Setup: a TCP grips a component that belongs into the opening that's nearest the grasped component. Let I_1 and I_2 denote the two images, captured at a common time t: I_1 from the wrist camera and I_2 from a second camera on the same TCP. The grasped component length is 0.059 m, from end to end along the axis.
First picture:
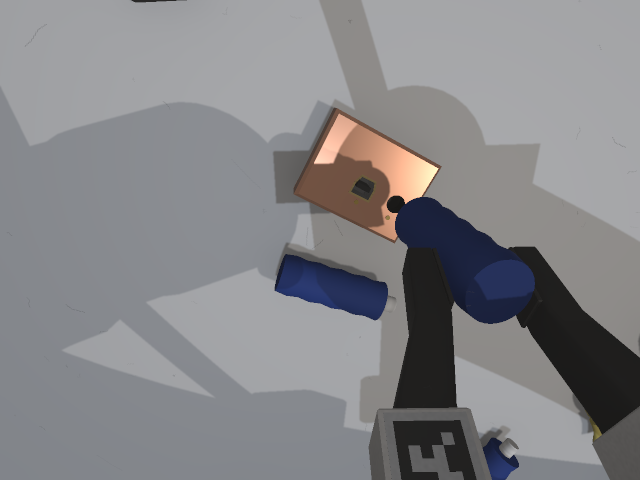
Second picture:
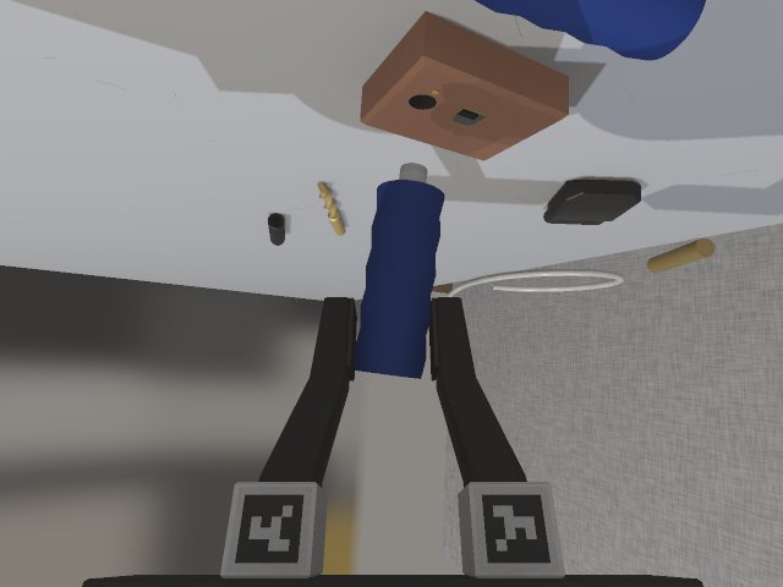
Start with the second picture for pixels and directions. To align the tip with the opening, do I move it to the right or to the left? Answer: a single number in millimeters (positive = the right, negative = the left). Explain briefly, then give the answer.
Tip at (414, 168), opening at (422, 102)
Gap along the axis ≈ 20.1 mm
Pushed straight in, it lands at (417, 103)
Its miss has a component of 5.0 px to the left
Scale that way ≈ 3.4 px/mm
Offset = 5.0 / 3.4 = 1.5 mm
Final answer: +1.5

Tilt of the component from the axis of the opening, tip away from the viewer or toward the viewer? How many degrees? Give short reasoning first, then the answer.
If it were straight, the component would be seen about 67° from end-on
It's seen about 65° from end-on
Its rear end leans 67 - 65 = 2° toward the viewer, so its tip points away from the viewer
Final answer: 2° away

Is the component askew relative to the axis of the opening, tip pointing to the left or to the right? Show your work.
Tip at (414, 168)
50 mm back along its center line: (391, 340)
If it were straight, that would be at (404, 342)
The difference has a component of 12.9 px to the left
At about 3.67 px/mm, that's 12.9 / 3.67 = 3.5 mm
Its rear end leans asin(3.5 / 50) = 4° that way, so its tip points to the right
Final answer: right
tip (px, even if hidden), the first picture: (412, 215)
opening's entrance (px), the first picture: (395, 204)
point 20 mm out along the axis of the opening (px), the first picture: (408, 217)
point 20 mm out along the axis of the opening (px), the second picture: (419, 167)
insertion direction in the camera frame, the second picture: [0.06, -0.99, 0.13]
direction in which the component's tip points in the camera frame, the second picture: [0.13, -0.98, 0.17]
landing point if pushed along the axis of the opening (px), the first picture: (399, 202)

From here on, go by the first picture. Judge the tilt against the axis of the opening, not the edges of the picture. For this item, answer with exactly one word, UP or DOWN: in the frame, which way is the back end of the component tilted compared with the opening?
DOWN

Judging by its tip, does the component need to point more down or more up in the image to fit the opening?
down
